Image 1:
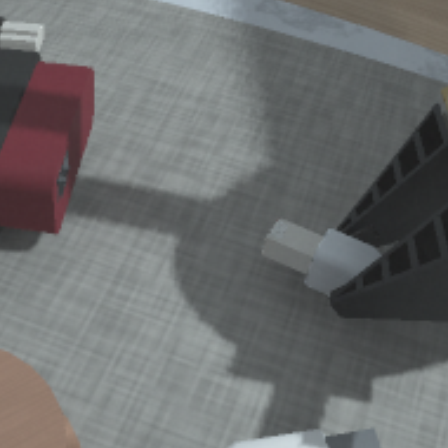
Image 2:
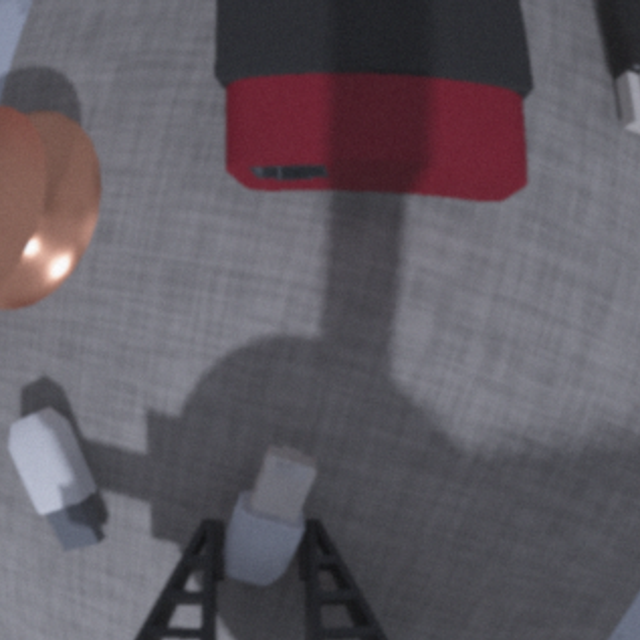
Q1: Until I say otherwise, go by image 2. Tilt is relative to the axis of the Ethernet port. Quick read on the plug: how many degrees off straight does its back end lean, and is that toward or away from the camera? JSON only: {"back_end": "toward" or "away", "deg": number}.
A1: {"back_end": "away", "deg": 3}
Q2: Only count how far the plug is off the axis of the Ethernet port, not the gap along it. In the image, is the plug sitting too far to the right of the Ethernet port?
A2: Yes
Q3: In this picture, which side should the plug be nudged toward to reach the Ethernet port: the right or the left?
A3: It should be nudged toward the left.
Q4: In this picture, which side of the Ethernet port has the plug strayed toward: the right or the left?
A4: It has strayed toward the right.
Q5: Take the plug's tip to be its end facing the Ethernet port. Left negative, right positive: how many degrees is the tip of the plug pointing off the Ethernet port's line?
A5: 19°
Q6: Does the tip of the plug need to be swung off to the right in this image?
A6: No.
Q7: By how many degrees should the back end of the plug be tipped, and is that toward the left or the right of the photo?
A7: 19°, toward the right.
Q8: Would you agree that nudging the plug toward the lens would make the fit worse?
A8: No
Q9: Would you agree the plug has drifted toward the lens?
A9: No
